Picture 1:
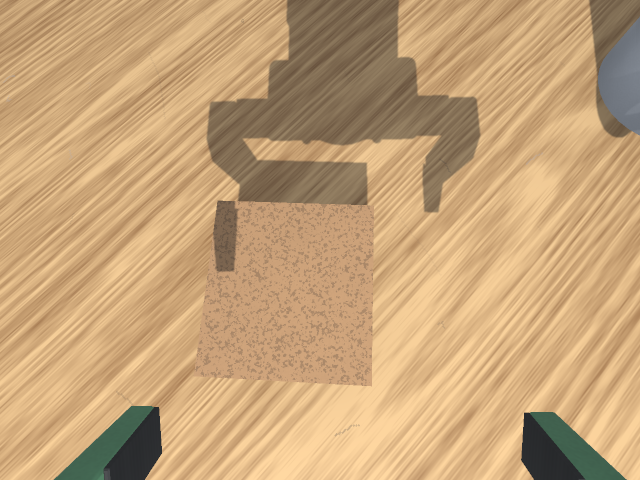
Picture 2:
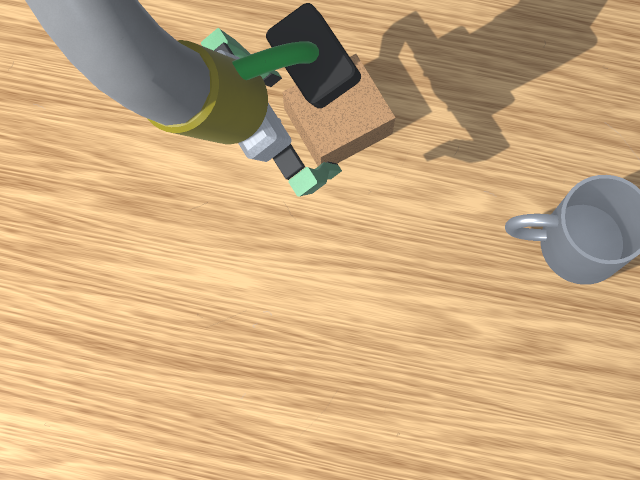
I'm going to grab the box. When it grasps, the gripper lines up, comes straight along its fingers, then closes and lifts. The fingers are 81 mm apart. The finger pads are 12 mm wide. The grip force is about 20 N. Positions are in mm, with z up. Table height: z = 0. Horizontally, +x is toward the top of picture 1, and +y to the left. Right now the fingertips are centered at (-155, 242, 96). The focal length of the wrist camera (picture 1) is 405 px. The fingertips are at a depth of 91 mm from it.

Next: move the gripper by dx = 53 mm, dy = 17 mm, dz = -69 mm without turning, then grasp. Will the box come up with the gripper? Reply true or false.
true

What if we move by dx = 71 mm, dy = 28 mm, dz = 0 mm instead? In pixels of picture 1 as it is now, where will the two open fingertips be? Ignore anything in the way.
(92, 155) and (378, 152)

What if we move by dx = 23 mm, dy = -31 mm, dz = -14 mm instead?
(302, 331) and (606, 333)

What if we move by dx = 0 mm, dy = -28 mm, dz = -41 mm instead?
(297, 411) and (554, 415)

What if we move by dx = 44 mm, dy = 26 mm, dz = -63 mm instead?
(175, 289) and (372, 289)

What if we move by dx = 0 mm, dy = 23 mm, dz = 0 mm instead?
(63, 427) and (416, 433)

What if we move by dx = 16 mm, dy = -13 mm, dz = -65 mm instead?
(266, 361) and (476, 363)

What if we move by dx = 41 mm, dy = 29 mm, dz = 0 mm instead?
(71, 256) and (382, 256)

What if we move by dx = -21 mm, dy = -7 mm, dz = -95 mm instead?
(262, 449) and (450, 453)
